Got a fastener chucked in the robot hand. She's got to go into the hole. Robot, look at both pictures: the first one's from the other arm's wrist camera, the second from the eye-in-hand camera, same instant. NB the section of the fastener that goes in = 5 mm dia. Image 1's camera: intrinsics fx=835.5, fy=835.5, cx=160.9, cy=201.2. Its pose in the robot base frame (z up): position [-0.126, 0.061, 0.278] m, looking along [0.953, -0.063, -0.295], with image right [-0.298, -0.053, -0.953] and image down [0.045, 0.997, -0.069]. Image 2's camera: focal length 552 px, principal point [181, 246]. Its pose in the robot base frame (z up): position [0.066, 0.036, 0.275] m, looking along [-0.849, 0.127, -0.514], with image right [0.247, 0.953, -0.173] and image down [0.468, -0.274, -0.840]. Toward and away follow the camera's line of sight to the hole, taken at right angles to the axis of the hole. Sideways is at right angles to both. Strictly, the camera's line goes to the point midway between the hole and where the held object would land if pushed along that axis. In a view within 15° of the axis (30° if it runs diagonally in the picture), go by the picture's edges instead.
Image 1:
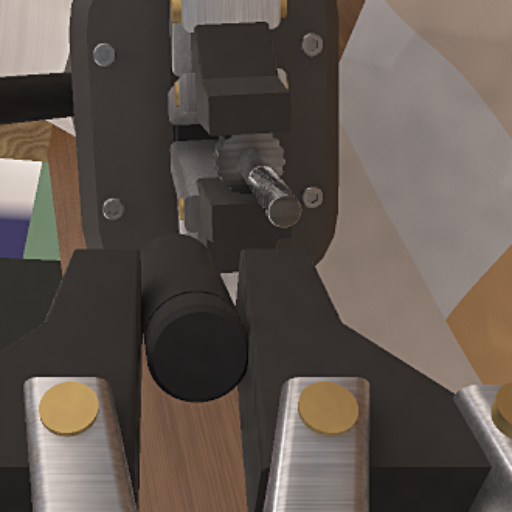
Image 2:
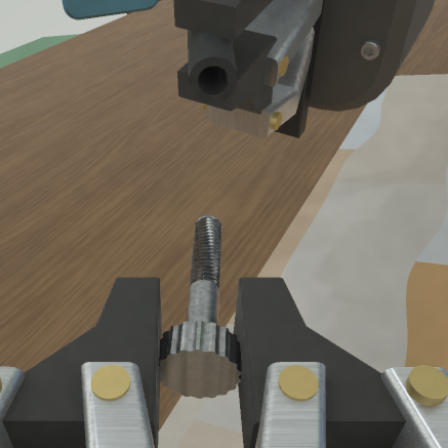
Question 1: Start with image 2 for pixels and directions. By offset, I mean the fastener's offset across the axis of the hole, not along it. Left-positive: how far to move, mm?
-3 mm
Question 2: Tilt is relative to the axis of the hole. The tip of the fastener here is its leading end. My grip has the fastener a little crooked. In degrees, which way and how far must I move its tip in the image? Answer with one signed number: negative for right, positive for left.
5°
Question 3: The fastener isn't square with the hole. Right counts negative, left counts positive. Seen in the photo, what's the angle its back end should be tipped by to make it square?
-5°
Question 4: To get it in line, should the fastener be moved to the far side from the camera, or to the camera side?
To the camera side, 17 mm.
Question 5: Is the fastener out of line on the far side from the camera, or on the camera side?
On the far side from the camera, 17 mm.
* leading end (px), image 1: [284, 211]
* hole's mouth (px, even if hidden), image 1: [174, 272]
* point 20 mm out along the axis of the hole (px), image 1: [161, 228]
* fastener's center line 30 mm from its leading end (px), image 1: [247, 157]
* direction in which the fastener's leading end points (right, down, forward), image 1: [0.08, 0.30, -0.95]
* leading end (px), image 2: [208, 225]
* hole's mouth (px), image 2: [213, 80]
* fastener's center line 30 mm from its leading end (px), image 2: [199, 363]
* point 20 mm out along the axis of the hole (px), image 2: [218, 138]
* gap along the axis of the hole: 21 mm
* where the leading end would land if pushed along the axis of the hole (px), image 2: [204, 158]
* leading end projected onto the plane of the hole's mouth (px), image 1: [324, 254]
